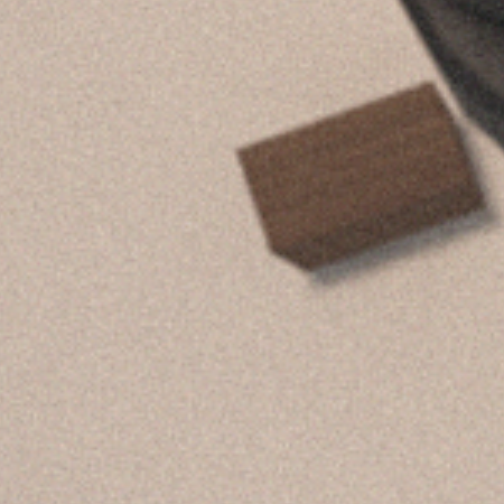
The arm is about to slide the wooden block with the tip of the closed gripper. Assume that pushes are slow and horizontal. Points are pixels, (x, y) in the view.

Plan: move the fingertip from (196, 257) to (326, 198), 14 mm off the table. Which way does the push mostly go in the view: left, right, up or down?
right

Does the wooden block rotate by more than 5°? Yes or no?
No
